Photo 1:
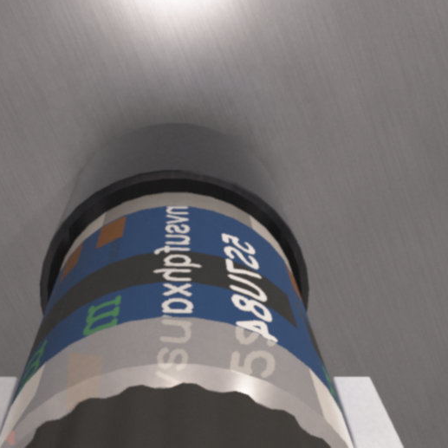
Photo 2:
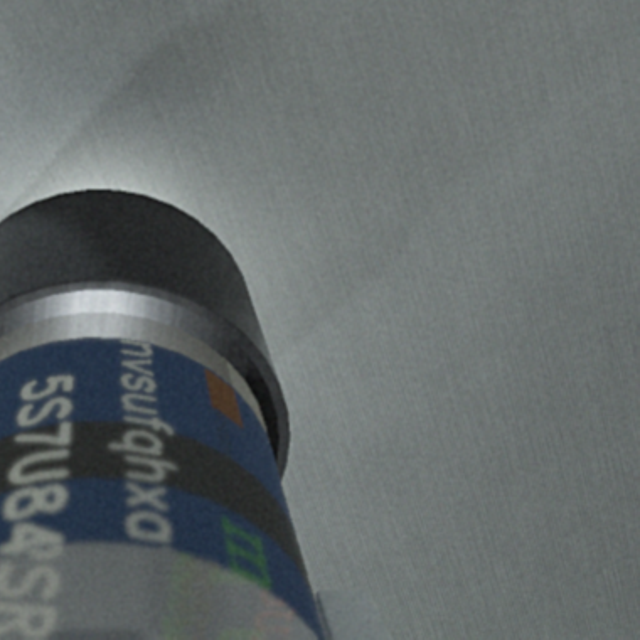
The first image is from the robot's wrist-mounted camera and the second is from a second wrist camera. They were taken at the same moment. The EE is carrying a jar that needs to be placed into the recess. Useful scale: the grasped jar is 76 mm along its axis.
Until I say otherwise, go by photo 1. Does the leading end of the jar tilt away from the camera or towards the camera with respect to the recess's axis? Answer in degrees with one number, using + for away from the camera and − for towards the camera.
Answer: 0

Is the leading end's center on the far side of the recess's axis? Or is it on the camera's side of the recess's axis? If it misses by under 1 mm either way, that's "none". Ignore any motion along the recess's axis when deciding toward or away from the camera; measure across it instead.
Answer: none

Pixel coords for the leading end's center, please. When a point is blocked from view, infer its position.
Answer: (175, 300)

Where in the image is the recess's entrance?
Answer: (174, 297)

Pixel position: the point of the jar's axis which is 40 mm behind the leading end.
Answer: (175, 423)

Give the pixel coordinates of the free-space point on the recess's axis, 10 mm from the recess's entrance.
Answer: (174, 321)

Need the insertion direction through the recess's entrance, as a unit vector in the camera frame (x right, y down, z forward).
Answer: [0.00, -0.26, 0.97]

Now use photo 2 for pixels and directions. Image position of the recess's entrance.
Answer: (99, 450)

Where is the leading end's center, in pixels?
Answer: (97, 453)

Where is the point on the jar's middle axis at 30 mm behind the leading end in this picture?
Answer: (97, 592)

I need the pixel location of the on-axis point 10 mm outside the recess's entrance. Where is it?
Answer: (99, 489)

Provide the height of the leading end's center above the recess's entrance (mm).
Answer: 1.0 mm

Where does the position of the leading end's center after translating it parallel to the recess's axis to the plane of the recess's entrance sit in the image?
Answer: (98, 449)

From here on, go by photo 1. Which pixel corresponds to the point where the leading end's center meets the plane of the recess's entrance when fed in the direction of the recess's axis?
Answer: (175, 297)
